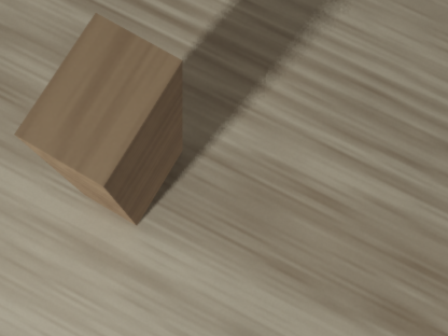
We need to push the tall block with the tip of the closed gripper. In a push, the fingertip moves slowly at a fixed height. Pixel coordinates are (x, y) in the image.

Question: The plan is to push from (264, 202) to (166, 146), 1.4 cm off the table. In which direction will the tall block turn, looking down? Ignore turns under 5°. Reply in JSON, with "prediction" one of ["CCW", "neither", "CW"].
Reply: {"prediction": "CCW"}
